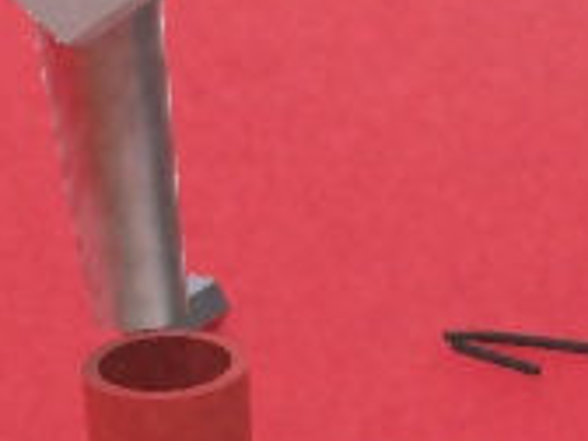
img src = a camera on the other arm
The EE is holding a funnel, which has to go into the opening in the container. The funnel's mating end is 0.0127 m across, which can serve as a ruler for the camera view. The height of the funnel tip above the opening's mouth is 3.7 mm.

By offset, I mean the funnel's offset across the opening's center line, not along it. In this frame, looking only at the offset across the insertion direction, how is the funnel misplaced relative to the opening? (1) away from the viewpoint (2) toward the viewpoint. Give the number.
1
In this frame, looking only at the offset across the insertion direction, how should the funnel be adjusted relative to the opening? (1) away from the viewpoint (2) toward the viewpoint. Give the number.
2
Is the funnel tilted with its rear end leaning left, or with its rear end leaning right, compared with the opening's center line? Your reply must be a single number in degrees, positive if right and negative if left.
-3
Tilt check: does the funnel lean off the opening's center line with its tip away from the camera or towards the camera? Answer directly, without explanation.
towards
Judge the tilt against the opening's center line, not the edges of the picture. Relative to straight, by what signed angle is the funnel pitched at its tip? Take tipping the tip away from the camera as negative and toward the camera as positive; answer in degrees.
+8°
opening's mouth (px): (164, 363)
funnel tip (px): (140, 316)
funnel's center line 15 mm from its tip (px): (120, 173)
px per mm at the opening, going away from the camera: 4.0
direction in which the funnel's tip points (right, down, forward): [0.09, 0.93, 0.37]
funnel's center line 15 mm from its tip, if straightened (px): (129, 177)
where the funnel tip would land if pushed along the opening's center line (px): (143, 349)
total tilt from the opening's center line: 8°
